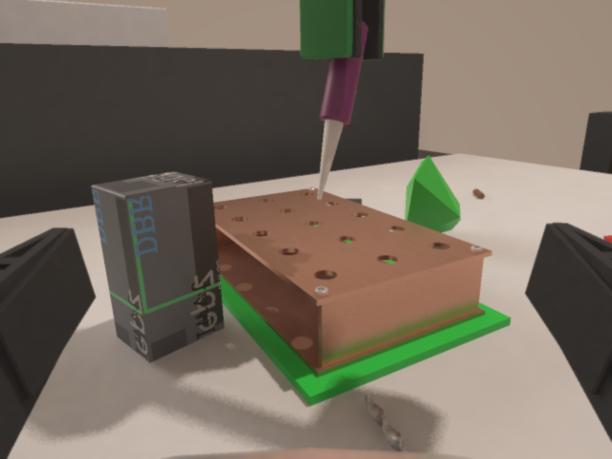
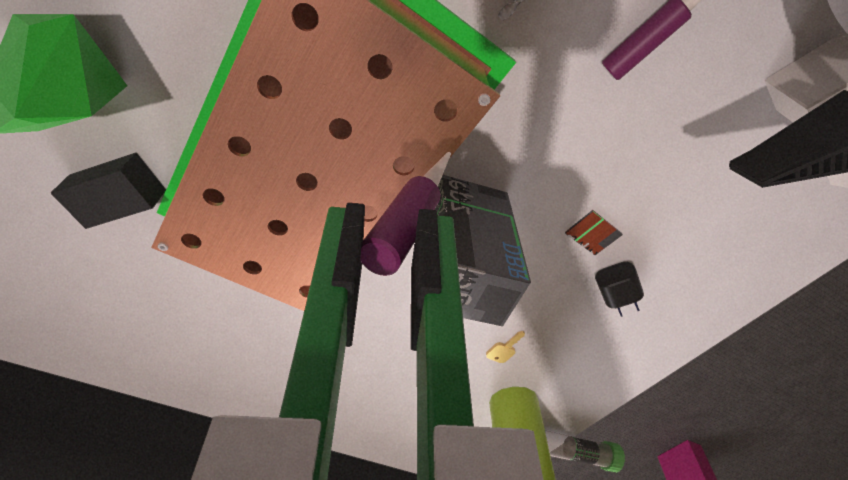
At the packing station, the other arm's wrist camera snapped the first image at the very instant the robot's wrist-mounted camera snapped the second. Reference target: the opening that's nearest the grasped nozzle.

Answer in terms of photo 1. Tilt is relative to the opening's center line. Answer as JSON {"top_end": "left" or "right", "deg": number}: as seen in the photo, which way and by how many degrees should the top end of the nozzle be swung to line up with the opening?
{"top_end": "left", "deg": 12}
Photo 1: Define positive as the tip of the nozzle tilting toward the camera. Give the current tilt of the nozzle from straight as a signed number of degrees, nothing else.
16
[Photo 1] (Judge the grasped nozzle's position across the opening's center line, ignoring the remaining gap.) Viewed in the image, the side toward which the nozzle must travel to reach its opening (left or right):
Right
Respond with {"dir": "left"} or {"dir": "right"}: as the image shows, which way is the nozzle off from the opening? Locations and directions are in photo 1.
{"dir": "left"}
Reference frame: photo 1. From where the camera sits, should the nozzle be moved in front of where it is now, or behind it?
in front
